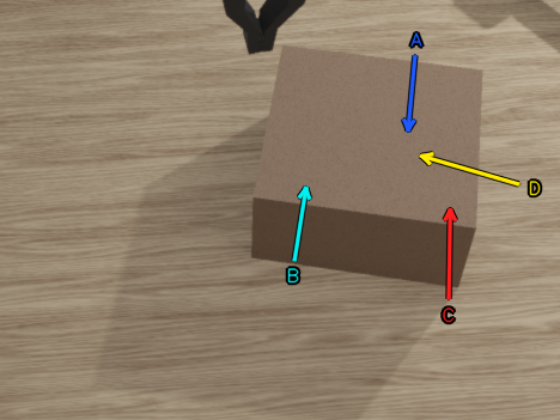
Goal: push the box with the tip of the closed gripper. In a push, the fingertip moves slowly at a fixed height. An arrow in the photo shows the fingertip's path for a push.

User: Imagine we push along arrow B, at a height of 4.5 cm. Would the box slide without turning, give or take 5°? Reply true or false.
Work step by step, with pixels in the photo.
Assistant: The push goes from [294, 259] to [306, 188].
In the photo, it goes mostly up.
The center of mass is at [368, 163]. Projected to the push's height, it's at [368, 157].
The push's line passes left of the center of mass.
Pushing up, left of the center of mass, turns it clockwise.
Answer: false
